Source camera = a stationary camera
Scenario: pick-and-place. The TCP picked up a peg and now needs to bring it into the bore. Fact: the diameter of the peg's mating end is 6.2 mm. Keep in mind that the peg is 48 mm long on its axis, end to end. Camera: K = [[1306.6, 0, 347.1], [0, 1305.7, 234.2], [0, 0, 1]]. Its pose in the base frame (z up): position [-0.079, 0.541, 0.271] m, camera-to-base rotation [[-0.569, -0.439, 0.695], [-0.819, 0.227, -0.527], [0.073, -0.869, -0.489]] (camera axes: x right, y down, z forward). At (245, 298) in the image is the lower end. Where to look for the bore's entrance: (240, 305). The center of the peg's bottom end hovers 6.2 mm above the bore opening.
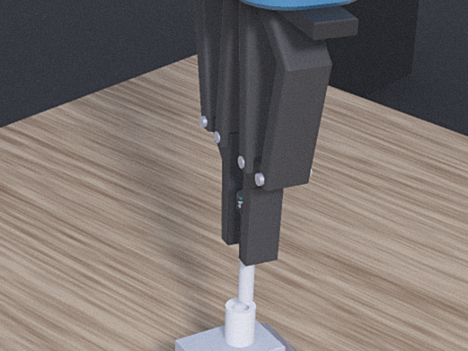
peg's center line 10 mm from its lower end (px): (246, 277)
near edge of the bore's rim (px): (240, 310)
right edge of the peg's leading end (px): (253, 298)
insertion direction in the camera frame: [-0.07, 0.87, 0.49]
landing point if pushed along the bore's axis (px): (244, 311)

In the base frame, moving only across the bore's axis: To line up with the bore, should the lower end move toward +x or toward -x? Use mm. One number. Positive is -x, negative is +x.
-4.4

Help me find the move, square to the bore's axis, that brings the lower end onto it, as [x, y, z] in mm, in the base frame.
[4.4, -0.6, 0.0]

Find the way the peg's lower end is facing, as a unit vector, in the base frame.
[0.01, 0.00, -1.00]

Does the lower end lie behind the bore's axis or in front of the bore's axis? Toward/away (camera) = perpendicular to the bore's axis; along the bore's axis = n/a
in front

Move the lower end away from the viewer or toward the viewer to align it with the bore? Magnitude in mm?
away, 4.1 mm
